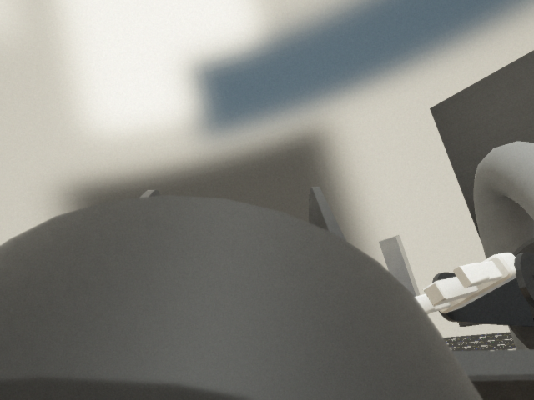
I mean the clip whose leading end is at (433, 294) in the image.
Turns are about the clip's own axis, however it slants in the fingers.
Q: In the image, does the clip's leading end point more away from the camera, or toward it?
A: toward

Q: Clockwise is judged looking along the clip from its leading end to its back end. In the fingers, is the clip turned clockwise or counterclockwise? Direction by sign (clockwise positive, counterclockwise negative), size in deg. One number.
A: -17

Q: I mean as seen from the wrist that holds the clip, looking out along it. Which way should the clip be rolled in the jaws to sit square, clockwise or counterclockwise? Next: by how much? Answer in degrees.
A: 17° counterclockwise
